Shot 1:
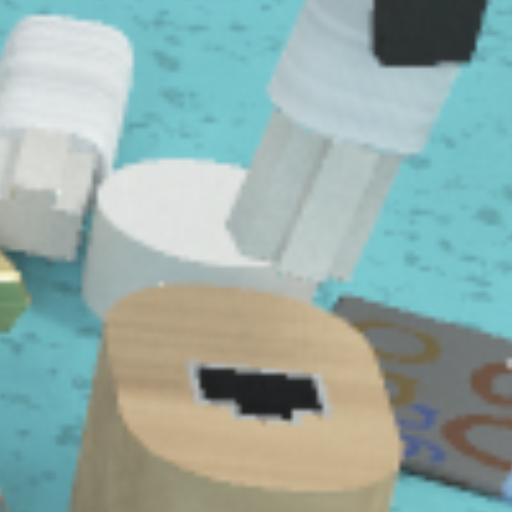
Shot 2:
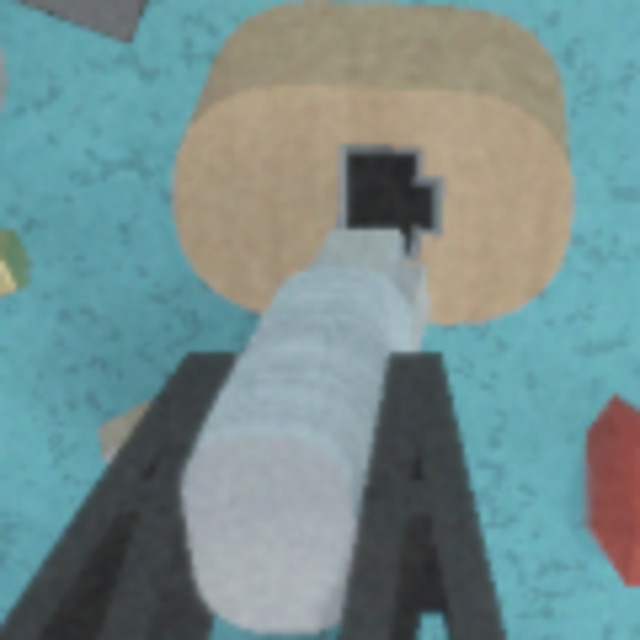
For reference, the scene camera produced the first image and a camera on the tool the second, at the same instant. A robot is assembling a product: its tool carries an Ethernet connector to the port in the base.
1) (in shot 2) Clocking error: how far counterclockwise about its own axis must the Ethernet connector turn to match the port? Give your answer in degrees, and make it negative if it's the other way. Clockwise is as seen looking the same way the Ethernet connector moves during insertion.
-6

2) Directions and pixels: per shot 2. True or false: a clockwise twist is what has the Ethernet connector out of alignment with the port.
False

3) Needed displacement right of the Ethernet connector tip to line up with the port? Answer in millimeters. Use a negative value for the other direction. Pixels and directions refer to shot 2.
0.0

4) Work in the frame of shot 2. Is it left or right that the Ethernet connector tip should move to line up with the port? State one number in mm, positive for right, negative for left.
0.0

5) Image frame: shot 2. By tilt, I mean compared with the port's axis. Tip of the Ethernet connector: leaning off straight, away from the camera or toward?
Away

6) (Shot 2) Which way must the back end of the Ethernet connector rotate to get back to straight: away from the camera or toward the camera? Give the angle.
Away from the camera, 12°

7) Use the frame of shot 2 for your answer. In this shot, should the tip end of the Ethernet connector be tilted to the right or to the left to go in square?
It should be tilted to the left.

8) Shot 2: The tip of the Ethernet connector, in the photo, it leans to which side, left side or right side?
right
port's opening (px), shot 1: (258, 389)
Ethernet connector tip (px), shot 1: (285, 255)
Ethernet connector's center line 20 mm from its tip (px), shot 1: (362, 79)
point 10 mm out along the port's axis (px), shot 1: (276, 303)
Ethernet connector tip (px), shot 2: (369, 288)
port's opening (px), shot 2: (379, 203)
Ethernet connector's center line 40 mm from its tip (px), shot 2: (286, 497)
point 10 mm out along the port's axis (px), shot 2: (373, 255)
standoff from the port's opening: 15.6 mm
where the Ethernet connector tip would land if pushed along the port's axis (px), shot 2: (379, 204)
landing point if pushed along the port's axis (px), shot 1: (257, 389)
